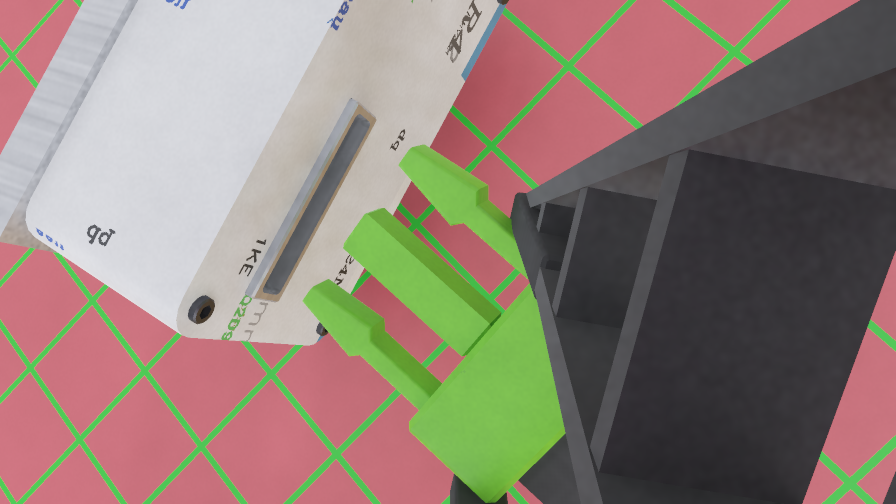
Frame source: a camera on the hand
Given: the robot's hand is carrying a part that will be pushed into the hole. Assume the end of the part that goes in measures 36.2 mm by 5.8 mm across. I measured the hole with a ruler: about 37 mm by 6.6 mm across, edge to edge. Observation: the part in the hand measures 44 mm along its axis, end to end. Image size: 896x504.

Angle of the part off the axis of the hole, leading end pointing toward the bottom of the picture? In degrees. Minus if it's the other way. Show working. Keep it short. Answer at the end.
Leading end at [361, 225]
30 mm back along its center line: [504, 354]
If it were straight, that would be at [526, 316]
The difference has a component of 44.9 px toward the bottom of the picture
At about 6.72 px/mm, that's 44.9 / 6.72 = 6.7 mm
Its tail end leans asin(6.7 / 30) = 13° that way, so its leading end points toward the top of the picture
Answer: -13
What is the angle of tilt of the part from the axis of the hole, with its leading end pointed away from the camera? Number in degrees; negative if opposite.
-10
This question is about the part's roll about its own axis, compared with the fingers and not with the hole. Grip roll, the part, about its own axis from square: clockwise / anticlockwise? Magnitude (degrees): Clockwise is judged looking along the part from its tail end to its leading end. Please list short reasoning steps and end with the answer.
Across its leading end, its midline runs from [310, 297] to [418, 145]
Square in the fingers, that would run from [308, 298] to [419, 145]
So it's rolled about 2° anticlockwise
Answer: Anticlockwise, 2°
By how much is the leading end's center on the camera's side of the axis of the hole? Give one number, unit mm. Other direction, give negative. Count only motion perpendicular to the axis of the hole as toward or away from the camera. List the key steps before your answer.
Leading end at [361, 225], hole at [317, 205]
Gap along the axis ≈ 17.0 mm
Pushed straight in, it lands at [278, 180]
Its miss has a component of 45.9 px nearer to the camera
Scale that way ≈ 2.91 px/mm
Offset = 45.9 / 2.91 = 15.8 mm
Answer: 15.8
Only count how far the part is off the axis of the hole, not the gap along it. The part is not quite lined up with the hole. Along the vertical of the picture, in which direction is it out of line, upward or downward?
Upward
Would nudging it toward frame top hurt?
Yes
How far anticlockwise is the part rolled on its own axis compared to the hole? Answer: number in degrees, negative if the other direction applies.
21
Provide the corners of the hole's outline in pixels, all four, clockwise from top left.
[358, 112], [371, 123], [278, 295], [260, 292]
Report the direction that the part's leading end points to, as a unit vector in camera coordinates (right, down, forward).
[-0.74, -0.66, 0.13]
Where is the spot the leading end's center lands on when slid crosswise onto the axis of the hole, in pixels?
[392, 247]
